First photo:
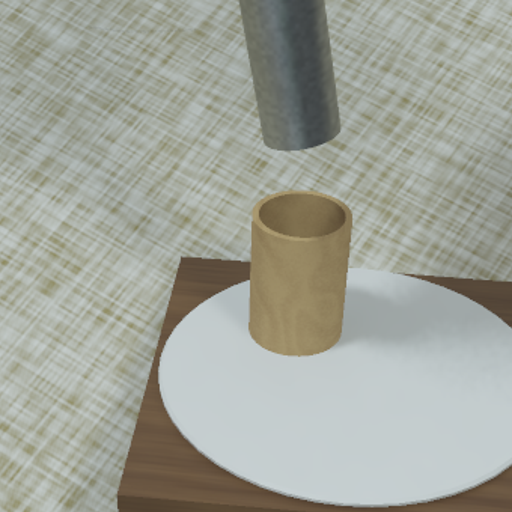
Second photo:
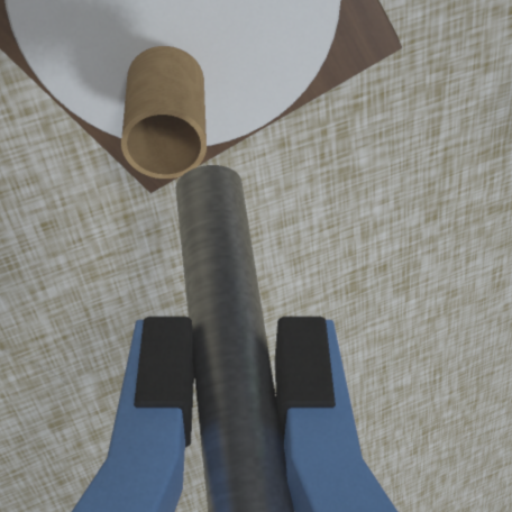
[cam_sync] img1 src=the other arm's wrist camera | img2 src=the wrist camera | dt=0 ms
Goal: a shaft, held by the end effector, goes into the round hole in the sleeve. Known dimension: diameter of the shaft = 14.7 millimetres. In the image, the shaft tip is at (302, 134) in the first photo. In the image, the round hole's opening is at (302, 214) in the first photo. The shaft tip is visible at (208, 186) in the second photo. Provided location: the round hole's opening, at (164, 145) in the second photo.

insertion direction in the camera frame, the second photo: [-0.05, -0.76, 0.64]
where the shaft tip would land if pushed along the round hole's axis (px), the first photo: (295, 245)
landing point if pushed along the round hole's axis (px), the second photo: (206, 122)
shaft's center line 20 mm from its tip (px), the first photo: (285, 22)
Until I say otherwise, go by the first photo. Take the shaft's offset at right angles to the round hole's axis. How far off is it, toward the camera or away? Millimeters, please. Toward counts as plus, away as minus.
+12.4 mm
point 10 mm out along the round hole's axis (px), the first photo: (305, 170)
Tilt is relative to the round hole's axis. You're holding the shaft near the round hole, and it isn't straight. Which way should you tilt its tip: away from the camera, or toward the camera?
away
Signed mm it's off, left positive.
1.0 mm
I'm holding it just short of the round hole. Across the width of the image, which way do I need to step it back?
To the right.
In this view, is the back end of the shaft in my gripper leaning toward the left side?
Yes
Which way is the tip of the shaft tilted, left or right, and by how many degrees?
Right, 12 degrees
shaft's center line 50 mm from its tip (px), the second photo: (236, 403)
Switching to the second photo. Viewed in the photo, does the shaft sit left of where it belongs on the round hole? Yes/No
No
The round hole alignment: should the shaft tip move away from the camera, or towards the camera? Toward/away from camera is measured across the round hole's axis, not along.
away
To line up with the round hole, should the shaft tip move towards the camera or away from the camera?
away
